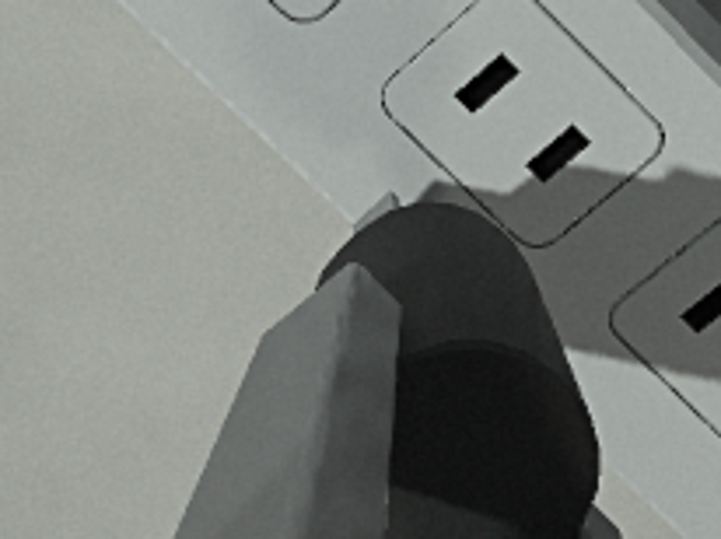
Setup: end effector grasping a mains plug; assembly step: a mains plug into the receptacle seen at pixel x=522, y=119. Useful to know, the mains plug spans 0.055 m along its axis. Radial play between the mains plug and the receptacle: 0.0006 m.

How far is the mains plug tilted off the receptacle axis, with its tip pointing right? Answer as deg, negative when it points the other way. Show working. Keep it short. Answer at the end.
Tip at [411, 247]
50 mm back along its center line: [453, 449]
If it were straight, that would be at [353, 517]
The difference has a component of 88.4 px right
At about 11.23 px/mm, that's 88.4 / 11.23 = 7.9 mm
Its rear end leans asin(7.9 / 50) = 9° that way, so its tip points left
So: -9
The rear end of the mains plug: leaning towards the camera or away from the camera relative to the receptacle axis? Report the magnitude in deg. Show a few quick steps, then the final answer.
If it were straight, the mains plug would be seen about 29° from end-on
It's seen about 21° from end-on
Its rear end leans 29 - 21 = 8° towards the camera, so its tip points away from the camera
So: 8° towards
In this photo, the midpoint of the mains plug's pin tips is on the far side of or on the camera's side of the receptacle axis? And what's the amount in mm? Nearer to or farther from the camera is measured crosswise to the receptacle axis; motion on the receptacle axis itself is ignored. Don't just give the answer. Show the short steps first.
Tip at [411, 247], receptacle at [522, 119]
Gap along the axis ≈ 7.9 mm
Pushed straight in, it lands at [417, 216]
Its miss has a component of 112.6 px away from the camera
Scale that way ≈ 7.33 px/mm
Offset = 112.6 / 7.33 = 15.4 mm
So: 15.4 mm to the far side
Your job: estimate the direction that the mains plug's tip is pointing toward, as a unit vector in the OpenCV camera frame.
[-0.12, -0.14, 0.98]
